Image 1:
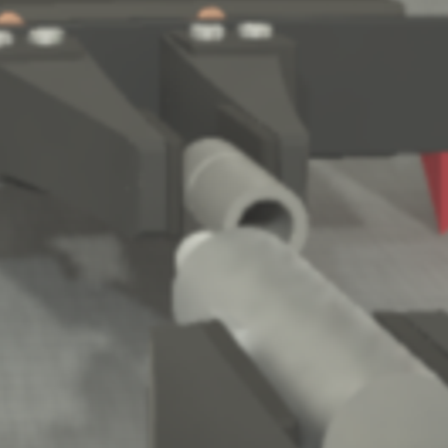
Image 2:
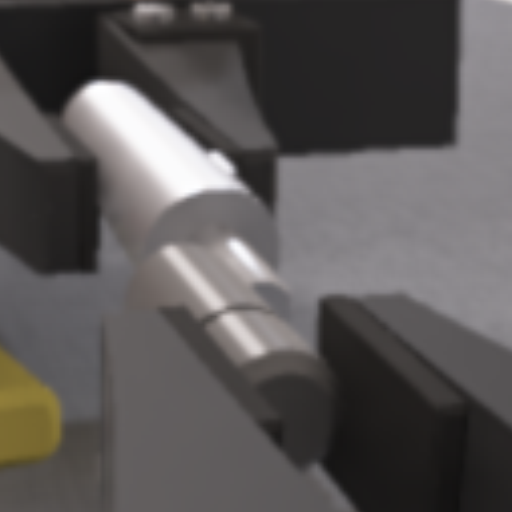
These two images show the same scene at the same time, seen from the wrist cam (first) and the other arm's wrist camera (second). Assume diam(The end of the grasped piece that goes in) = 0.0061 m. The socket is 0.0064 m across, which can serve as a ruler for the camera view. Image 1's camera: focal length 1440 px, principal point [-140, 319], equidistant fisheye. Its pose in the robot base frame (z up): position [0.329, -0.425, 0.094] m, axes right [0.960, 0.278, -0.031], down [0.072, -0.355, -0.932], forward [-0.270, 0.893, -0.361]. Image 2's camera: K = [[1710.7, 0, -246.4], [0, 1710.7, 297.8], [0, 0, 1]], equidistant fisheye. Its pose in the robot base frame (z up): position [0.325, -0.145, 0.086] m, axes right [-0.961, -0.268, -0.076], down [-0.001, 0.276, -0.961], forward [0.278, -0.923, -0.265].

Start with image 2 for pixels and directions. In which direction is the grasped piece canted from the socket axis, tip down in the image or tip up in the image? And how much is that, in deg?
Down, 3°
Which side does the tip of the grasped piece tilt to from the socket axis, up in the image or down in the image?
Down
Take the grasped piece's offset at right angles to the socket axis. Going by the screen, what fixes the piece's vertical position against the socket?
Bring it higher
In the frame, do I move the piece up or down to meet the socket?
up
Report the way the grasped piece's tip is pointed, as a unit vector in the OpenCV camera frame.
[0.03, 0.36, -0.93]
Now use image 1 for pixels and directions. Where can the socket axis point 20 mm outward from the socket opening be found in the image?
[325, 284]
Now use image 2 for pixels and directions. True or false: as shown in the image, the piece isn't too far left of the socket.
True
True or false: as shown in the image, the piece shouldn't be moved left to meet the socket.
False
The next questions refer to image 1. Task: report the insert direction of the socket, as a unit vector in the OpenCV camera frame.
[-0.02, -0.32, 0.95]
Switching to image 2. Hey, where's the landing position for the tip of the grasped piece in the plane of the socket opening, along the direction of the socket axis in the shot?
[269, 323]
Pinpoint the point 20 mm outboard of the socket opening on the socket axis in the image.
[123, 233]
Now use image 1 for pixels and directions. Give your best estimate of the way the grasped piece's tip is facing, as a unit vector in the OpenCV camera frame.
[-0.01, -0.27, 0.96]
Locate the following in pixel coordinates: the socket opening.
[266, 228]
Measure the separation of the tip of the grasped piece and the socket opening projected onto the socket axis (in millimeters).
2 mm
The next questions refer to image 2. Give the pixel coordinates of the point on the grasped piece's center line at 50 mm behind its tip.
[119, 146]
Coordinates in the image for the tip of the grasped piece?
[260, 314]
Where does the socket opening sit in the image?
[181, 301]
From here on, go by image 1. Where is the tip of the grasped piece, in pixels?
[203, 260]
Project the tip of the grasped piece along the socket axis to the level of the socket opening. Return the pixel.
[197, 253]
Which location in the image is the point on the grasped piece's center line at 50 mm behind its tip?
[367, 419]
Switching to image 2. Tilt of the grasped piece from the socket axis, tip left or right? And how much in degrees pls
0°
